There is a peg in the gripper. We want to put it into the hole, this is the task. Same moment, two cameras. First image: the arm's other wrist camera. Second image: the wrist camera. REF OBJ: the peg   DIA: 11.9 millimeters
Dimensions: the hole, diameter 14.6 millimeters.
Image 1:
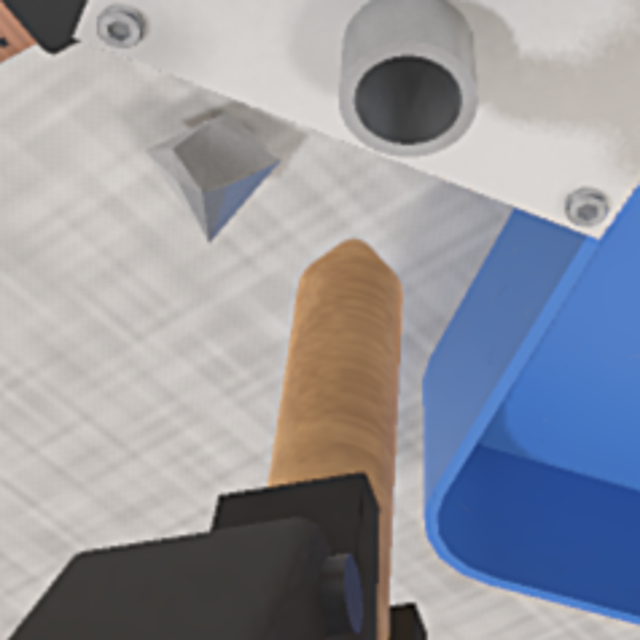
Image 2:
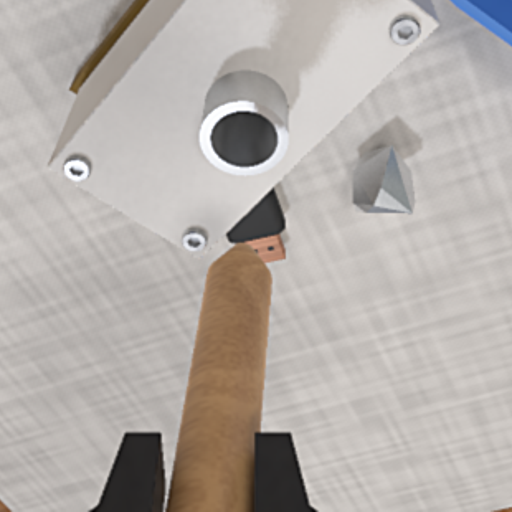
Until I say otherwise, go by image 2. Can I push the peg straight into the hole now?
No. Tilt the peg's rear end 3° to the right, pivoting on its leading end. Shift the peg 1.1 mm to the left and 6.5 mm toward the viewer. Then guide it straight in.
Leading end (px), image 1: (354, 253)
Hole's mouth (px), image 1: (408, 101)
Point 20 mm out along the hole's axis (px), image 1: (407, 194)
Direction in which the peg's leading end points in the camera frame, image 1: [0.03, -0.46, 0.89]
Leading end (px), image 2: (242, 251)
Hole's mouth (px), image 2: (244, 139)
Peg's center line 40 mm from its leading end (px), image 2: (219, 436)
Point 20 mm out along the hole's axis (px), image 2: (240, 197)
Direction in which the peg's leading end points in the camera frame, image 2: [0.07, -0.53, 0.84]
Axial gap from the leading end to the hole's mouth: 28.3 mm
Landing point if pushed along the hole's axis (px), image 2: (247, 164)
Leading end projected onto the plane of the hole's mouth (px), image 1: (362, 114)
